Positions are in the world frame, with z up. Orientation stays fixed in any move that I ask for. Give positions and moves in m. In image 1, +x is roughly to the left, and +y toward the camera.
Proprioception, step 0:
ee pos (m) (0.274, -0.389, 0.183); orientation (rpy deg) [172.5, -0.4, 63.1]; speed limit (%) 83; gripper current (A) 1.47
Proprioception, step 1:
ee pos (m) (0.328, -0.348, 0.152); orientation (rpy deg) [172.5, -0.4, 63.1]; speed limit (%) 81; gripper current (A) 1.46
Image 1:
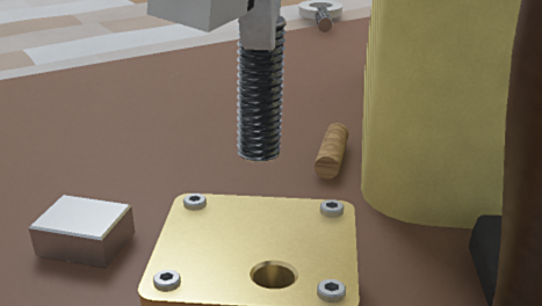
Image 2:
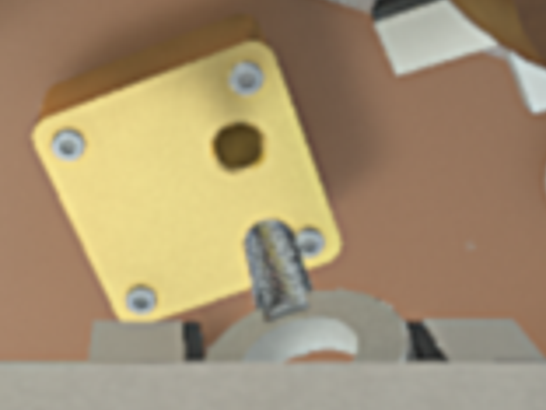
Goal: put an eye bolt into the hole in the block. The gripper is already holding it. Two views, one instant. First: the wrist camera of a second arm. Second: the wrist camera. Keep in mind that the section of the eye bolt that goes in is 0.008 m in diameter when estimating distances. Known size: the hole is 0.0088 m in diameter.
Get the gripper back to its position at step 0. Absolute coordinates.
(0.274, -0.389, 0.183)
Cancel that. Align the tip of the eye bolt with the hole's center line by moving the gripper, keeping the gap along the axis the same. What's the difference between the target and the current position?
(-0.003, 0.000, 0.000)
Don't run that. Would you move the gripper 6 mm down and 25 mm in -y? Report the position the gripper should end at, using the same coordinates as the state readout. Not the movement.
(0.328, -0.373, 0.146)
